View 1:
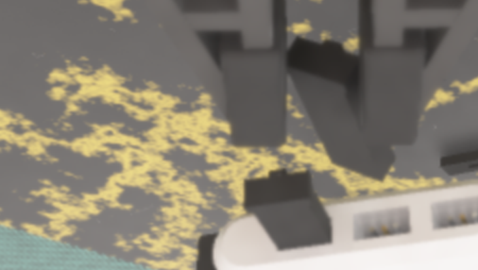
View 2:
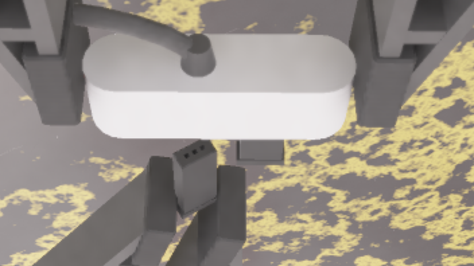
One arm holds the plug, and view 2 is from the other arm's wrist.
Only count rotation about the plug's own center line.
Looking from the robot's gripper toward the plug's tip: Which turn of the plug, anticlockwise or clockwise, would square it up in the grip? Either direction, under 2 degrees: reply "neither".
Anticlockwise

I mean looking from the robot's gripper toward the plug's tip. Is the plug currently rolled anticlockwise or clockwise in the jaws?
Clockwise

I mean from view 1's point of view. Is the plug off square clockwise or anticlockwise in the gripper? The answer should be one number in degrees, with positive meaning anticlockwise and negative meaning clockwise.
-31

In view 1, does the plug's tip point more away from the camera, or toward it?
Away
